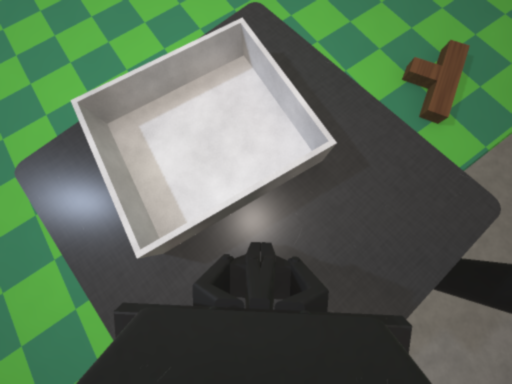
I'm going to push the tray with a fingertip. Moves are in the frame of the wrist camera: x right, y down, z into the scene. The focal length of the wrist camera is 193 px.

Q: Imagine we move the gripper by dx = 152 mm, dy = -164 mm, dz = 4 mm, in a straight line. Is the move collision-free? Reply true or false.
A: true
